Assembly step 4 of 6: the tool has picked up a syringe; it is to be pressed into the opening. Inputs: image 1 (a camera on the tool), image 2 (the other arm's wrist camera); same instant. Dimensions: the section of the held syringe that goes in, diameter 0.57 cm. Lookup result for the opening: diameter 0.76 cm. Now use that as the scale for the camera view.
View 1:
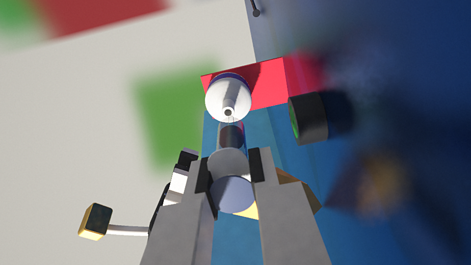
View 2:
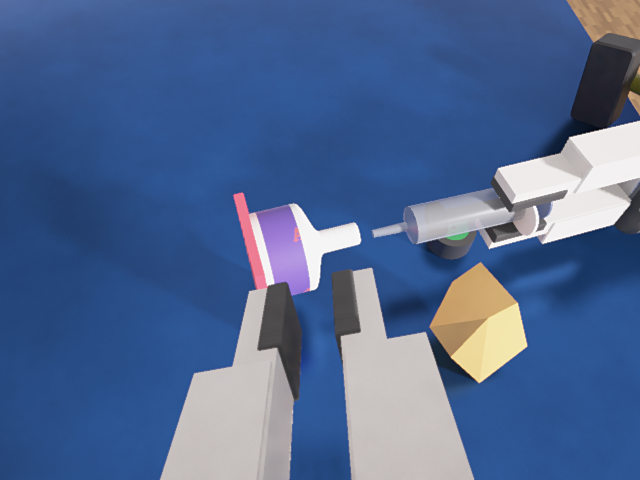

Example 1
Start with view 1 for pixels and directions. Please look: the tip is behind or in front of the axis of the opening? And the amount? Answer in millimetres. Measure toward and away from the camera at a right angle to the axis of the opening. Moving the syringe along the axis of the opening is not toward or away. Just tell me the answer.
behind, 0.7 mm
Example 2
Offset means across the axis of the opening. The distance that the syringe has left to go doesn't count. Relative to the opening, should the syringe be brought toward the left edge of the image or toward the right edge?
It should be brought toward the left edge.
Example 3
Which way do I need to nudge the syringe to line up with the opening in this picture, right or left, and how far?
Left, 3.0 mm
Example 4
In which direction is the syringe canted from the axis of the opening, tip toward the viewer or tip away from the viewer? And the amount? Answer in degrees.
toward, 1°
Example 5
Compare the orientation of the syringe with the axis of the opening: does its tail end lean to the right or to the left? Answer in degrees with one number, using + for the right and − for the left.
1
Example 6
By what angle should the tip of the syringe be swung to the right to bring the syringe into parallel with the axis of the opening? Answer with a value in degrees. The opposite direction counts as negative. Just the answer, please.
1
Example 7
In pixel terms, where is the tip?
(231, 117)
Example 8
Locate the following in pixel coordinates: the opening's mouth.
(228, 112)
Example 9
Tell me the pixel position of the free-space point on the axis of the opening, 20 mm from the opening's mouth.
(227, 121)
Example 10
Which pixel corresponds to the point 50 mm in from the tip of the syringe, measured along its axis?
(231, 144)
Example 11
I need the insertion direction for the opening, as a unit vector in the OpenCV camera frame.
[-0.01, -0.45, 0.89]
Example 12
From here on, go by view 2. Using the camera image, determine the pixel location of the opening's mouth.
(356, 233)
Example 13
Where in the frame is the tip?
(372, 233)
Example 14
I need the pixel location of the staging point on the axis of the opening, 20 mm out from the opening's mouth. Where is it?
(388, 225)
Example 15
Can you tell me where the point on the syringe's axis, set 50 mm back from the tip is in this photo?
(450, 216)
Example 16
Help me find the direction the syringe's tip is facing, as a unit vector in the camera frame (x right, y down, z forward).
[-0.97, 0.21, -0.15]
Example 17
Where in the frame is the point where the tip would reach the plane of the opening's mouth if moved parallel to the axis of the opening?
(357, 237)
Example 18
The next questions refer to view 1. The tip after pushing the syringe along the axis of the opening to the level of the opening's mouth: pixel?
(231, 113)
